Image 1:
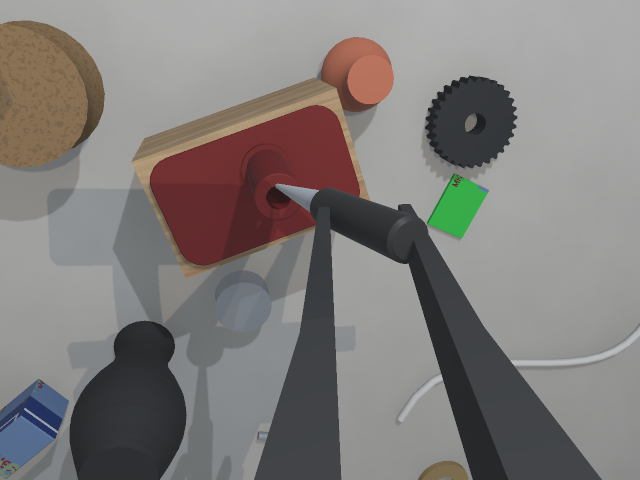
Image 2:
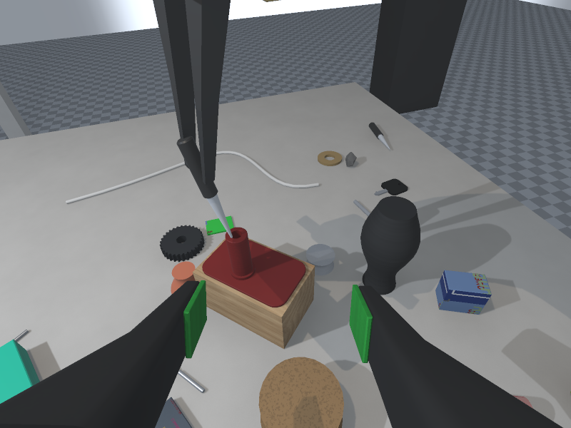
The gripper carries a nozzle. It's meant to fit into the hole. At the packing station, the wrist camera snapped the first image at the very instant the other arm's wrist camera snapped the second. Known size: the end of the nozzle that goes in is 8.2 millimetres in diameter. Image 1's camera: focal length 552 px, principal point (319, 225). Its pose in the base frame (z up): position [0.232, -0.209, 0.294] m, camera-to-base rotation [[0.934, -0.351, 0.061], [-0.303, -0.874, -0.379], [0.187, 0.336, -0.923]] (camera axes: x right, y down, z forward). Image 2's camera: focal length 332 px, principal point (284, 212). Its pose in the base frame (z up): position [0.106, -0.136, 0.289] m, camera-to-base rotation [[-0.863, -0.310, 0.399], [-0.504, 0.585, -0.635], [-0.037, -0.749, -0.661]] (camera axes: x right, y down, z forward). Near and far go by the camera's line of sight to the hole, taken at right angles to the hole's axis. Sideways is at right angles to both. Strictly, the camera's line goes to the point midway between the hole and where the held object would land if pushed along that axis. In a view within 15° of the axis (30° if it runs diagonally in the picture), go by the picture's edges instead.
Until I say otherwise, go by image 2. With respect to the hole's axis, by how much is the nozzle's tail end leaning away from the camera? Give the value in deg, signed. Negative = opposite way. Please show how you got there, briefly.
If it were straight, the nozzle would be seen about 46° from end-on
It's seen about 56° from end-on
Its tail end leans 56 - 46 = 10° away from the camera, so its leading end points towards the camera
So: 10
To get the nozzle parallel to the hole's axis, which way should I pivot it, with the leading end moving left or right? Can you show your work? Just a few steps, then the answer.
Leading end at (231, 237)
50 mm back along its center line: (204, 181)
If it were straight, that would be at (221, 184)
The difference has a component of 15.8 px left
At about 1.53 px/mm, that's 15.8 / 1.53 = 10.3 mm
Its tail end leans asin(10.3 / 50) = 12° that way, so its leading end points right
So: Left
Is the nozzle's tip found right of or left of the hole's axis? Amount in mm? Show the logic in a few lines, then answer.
Leading end at (231, 237), hole at (236, 234)
Gap along the axis ≈ 0.4 mm
Pushed straight in, it lands at (231, 237)
Its miss has a component of 4.9 px left
Scale that way ≈ 1.33 px/mm
Offset = 4.9 / 1.33 = 3.7 mm
So: 3.7 mm left
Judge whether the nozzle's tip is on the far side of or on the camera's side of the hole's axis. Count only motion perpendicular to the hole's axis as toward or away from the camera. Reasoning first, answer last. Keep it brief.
Image 2: leading end at (231, 237), hole at (236, 234)
Image 1: leading end at (277, 185), hole at (278, 197)
Let g be the gap along the axis, d the offset away from image 2's camera, and s the offset to the right in image 2
s ≈ -3.7 mm
In image 2 it looks -1.4 mm out along the axis: 0.72 g + 0.7 d + 0.01 s = -1.4
In image 1 it looks 1.2 mm across the axis (right is positive): 0.68 d - 0.74 s = 1.2
Solving: g = 0.3 mm, d = -2.3 mm
So: Camera's side
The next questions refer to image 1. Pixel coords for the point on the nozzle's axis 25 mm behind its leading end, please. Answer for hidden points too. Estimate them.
(306, 197)
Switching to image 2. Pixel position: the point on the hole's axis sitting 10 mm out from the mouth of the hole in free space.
(234, 225)
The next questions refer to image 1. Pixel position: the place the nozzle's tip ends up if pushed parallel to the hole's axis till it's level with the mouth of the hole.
(277, 185)
